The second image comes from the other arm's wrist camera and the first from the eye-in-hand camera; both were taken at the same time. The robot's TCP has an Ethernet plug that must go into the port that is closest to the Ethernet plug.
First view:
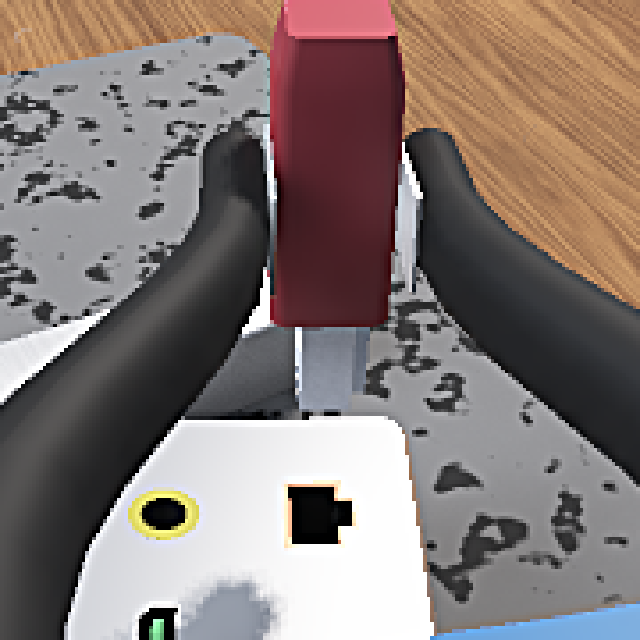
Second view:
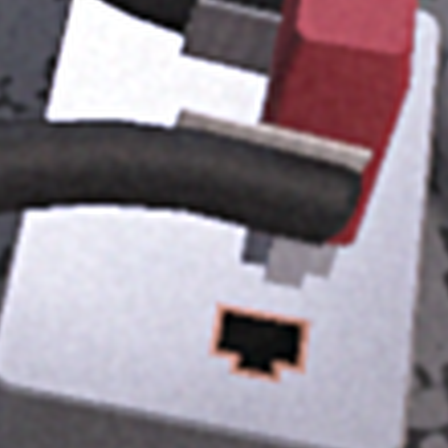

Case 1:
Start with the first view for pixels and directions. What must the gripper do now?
It's lined up and straight, so push it straight in.
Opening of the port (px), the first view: (313, 514)
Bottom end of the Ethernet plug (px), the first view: (321, 382)
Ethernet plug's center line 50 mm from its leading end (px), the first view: (337, 48)
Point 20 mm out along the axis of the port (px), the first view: (319, 417)
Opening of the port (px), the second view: (260, 337)
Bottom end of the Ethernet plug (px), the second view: (286, 250)
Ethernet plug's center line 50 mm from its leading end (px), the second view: (351, 24)
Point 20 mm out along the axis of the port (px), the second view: (278, 272)
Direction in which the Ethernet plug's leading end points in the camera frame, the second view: [0.03, 0.55, 0.84]
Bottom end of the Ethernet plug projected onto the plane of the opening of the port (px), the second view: (261, 337)
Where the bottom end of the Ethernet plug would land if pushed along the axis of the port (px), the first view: (313, 513)
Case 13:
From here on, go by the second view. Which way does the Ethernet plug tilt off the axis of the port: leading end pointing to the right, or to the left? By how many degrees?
0°
